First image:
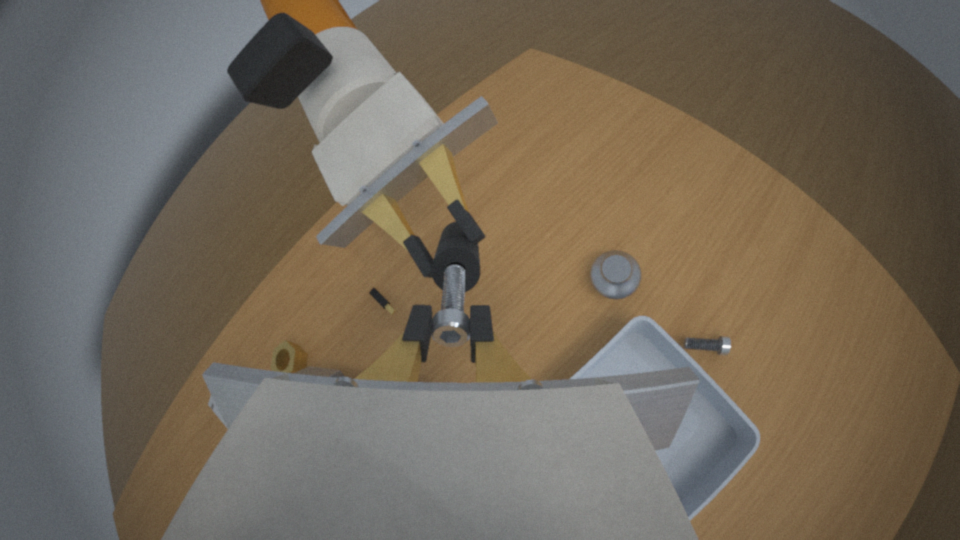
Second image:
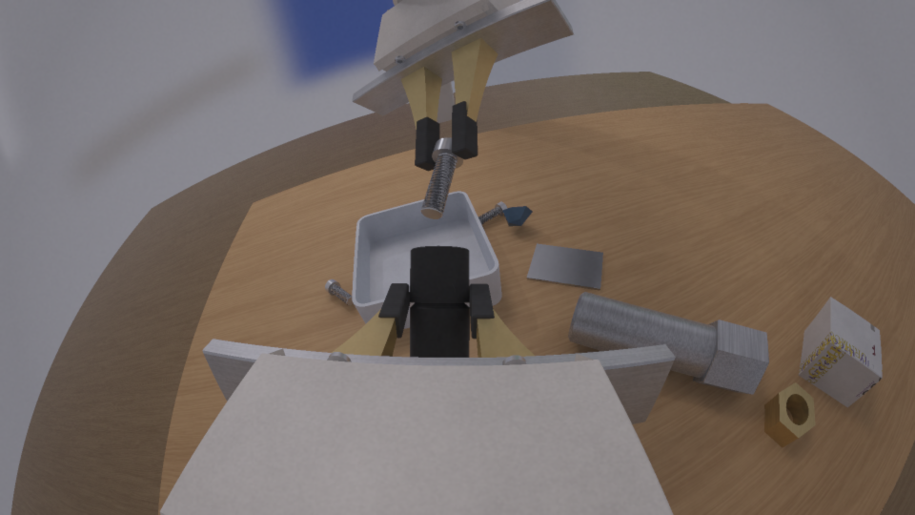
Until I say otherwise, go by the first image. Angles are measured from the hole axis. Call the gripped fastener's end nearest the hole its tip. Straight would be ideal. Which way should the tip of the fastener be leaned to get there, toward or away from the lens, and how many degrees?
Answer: Away from the lens, 18.8°

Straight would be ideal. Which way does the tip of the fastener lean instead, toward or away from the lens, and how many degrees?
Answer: Toward the lens, 18.8°

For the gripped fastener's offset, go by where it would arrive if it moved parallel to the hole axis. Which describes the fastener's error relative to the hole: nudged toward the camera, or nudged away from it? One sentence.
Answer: It's nudged toward the camera.
